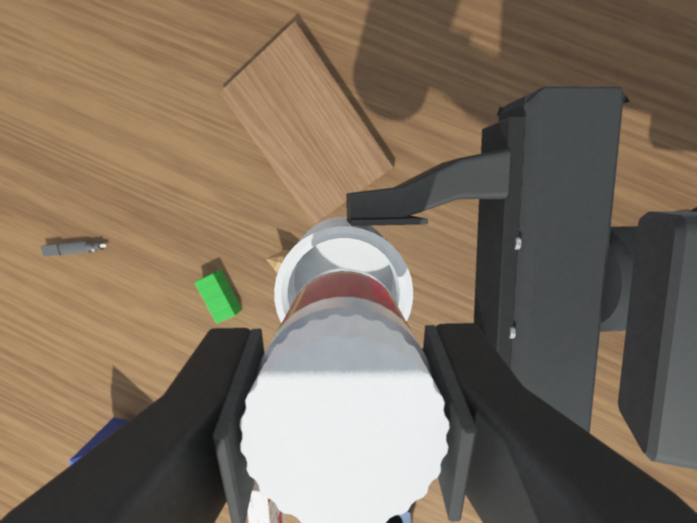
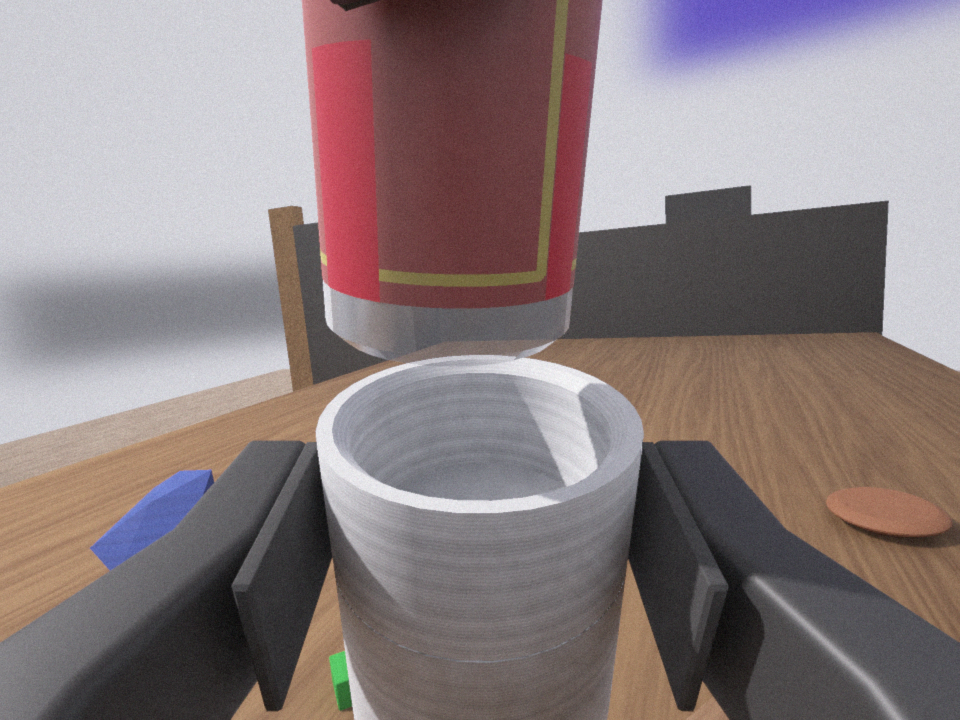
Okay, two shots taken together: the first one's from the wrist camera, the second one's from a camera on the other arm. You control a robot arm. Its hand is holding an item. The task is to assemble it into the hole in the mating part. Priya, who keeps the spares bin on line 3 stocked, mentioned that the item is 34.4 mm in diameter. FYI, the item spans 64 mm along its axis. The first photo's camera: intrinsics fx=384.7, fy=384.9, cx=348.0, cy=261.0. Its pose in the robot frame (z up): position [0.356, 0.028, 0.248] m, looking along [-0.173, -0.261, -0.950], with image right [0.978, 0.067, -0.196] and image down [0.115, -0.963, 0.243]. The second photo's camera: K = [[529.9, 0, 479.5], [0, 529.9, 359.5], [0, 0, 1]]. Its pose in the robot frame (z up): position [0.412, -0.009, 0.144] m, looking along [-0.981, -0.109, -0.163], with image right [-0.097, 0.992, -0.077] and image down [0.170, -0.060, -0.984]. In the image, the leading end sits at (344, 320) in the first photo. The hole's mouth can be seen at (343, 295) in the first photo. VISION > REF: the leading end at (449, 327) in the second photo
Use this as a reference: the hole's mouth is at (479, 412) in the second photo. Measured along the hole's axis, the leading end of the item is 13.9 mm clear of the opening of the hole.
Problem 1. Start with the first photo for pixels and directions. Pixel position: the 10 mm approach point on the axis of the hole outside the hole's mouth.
(344, 303)
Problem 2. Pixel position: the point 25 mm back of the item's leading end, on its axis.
(344, 348)
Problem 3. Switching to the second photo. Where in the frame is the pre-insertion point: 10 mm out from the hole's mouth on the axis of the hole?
(479, 352)
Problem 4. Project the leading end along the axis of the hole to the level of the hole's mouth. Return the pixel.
(451, 412)
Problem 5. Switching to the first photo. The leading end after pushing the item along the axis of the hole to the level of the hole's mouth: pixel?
(343, 307)
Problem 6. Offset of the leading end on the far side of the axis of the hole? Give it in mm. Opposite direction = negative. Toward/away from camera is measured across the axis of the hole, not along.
4.4
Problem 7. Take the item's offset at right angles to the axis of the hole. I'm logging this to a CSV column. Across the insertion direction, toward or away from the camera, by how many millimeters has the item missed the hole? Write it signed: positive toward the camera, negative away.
-4.4
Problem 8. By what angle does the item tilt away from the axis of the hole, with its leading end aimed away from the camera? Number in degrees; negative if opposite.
2
